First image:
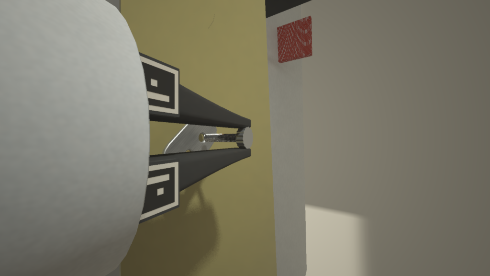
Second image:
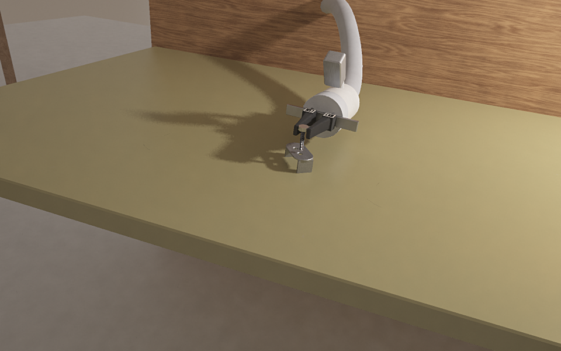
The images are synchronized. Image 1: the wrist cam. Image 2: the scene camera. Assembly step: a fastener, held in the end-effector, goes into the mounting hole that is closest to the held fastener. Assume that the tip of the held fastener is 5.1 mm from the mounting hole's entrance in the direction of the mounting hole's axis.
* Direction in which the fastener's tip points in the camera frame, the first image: [-0.88, 0.00, 0.48]
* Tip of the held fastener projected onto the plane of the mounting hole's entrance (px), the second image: x=300, y=153
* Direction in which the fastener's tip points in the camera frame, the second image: [-0.08, 0.86, 0.50]
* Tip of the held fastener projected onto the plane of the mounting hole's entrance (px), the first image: x=201, y=137

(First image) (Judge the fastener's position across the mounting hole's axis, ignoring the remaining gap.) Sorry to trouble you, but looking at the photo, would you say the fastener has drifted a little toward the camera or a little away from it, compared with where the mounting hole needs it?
toward
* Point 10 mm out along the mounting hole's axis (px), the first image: x=212, y=137
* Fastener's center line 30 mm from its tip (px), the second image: x=303, y=130
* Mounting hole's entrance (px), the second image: x=300, y=153
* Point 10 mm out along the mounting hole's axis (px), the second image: x=300, y=147

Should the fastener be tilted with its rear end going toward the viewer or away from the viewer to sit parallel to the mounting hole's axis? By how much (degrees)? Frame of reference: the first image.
Toward, 1.4 degrees
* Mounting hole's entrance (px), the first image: x=202, y=137
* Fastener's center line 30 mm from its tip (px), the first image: x=240, y=137
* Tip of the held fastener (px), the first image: x=206, y=137
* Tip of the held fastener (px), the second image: x=300, y=149

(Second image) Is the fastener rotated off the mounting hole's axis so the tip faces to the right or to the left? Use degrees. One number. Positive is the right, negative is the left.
0.5

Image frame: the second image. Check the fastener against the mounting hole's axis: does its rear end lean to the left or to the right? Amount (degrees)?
Left, 0.5 degrees

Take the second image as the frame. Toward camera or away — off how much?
1.5 mm away from the camera.

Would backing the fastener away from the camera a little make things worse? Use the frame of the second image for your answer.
Yes
